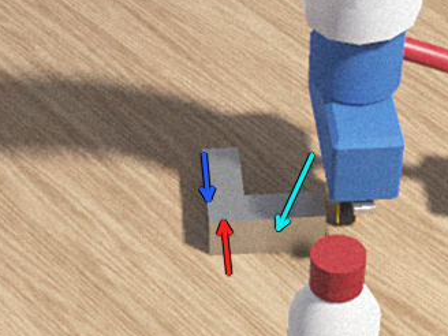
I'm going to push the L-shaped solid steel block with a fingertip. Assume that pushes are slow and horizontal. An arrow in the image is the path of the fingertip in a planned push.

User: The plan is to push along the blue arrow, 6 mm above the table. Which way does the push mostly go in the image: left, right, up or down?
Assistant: down

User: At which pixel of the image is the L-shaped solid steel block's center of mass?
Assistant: (248, 209)

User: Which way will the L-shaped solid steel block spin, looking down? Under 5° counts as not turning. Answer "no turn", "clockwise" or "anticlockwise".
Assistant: anticlockwise
